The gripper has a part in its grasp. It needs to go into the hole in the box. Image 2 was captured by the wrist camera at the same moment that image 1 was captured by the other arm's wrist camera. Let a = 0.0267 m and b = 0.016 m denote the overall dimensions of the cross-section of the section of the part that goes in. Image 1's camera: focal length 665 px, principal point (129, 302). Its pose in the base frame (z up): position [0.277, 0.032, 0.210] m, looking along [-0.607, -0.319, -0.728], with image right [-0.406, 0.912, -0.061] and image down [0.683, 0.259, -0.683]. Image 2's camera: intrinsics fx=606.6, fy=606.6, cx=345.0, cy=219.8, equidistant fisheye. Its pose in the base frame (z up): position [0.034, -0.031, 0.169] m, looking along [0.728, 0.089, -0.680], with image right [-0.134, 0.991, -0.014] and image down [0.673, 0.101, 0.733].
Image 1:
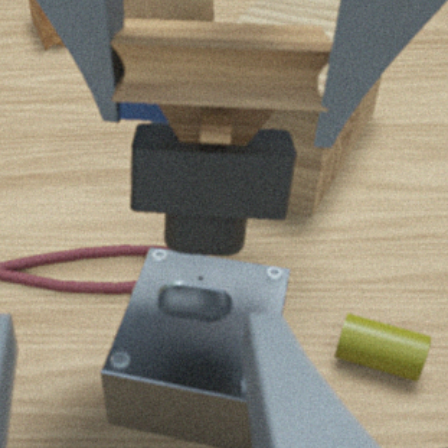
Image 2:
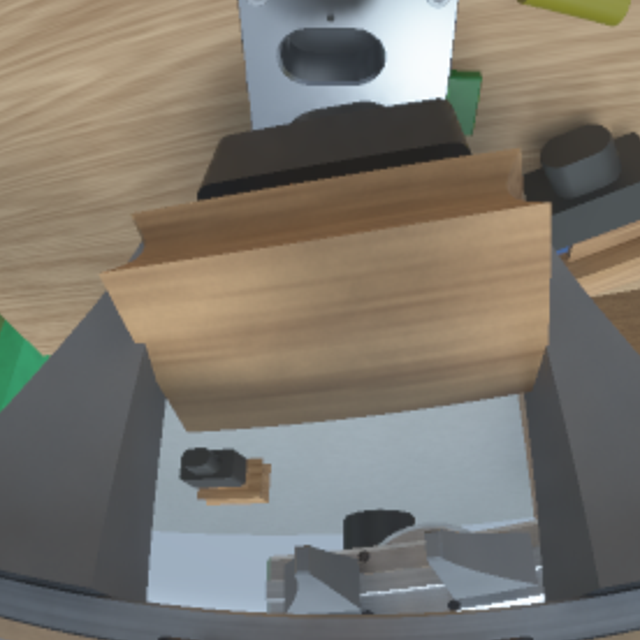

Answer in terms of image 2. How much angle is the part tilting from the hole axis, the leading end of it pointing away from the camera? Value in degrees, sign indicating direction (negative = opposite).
+14
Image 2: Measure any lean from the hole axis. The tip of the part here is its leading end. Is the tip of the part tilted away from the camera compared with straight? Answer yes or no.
yes
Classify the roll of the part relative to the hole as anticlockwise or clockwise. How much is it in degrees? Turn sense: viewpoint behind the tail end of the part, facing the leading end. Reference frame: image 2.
Anticlockwise, 11°
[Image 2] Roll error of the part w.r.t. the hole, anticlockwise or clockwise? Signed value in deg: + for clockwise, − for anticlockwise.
-11
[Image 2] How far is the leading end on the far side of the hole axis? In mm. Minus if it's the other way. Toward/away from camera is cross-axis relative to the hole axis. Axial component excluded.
+1.9
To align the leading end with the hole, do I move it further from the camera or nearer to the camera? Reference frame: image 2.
Nearer
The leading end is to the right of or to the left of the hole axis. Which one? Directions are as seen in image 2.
Right
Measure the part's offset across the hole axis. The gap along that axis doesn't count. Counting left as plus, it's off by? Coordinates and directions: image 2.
-3.6 mm
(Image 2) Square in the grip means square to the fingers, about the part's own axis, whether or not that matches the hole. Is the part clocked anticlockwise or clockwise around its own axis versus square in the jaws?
Anticlockwise
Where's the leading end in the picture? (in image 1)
(203, 244)
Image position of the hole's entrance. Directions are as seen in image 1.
(193, 301)
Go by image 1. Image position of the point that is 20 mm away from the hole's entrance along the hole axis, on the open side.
(194, 261)
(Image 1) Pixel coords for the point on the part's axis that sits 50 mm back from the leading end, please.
(217, 90)
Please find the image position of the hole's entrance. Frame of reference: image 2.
(331, 57)
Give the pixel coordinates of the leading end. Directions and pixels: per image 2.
(342, 136)
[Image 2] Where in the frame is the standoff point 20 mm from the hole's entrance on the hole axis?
(328, 102)
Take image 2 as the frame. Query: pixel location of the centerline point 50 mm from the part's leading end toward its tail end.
(340, 272)
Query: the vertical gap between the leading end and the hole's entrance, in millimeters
30.3 mm
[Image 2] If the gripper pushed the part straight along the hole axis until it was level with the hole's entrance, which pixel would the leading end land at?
(344, 64)
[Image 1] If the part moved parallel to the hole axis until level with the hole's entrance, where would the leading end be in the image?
(201, 306)
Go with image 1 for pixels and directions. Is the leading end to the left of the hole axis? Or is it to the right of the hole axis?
Right
